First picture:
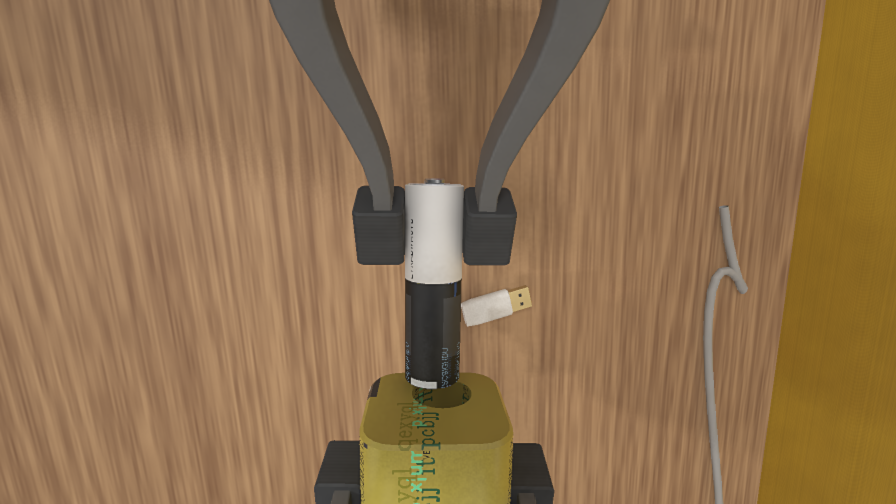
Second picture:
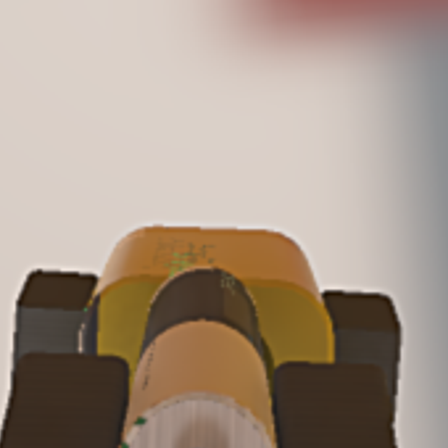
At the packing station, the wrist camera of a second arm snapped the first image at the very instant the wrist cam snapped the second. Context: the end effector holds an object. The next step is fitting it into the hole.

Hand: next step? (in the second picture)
Shift the object 2.1 mm right and 6.8 mm farther from the camera. Then slide it straight in.
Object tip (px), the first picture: (432, 376)
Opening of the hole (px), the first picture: (441, 392)
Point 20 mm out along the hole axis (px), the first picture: (442, 315)
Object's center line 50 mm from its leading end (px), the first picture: (434, 183)
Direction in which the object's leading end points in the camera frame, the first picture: [-0.02, 0.98, 0.18]
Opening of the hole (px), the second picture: (218, 375)
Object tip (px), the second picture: (203, 322)
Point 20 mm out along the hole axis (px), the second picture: (218, 430)
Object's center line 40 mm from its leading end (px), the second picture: (199, 435)
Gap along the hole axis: 0.9 mm
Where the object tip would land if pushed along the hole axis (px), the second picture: (203, 320)
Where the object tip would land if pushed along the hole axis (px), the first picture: (432, 380)
